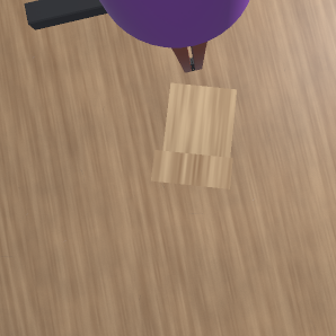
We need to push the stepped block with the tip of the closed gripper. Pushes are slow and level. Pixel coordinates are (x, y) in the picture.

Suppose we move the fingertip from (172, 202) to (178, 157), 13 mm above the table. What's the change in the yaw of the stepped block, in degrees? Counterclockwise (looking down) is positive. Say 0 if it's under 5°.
-20
